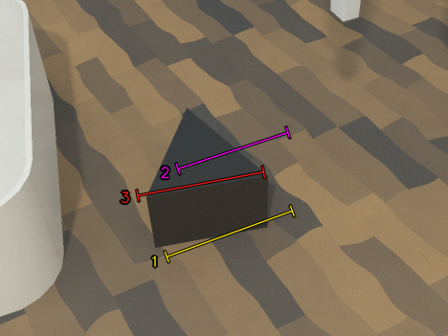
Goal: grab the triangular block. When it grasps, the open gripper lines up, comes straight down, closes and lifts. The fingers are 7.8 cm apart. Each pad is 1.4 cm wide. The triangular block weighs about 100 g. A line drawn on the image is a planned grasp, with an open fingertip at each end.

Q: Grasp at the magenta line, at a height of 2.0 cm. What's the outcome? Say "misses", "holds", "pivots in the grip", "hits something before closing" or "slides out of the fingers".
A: hits something before closing
